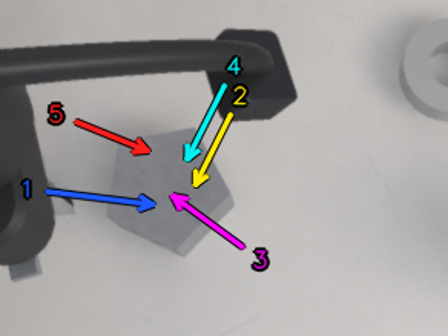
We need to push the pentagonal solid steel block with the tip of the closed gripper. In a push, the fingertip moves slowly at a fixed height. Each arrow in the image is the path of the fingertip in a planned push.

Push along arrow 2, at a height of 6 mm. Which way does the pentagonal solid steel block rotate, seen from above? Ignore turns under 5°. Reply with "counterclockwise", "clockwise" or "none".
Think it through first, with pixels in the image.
The push goes from (230, 114) to (195, 184).
In the image, it goes mostly down.
The center of mass is at (169, 191). Projected to the push's height, it's at (173, 196).
The push's line passes right of the center of mass.
Pushing down, right of the center of mass, turns it clockwise.
Answer: clockwise
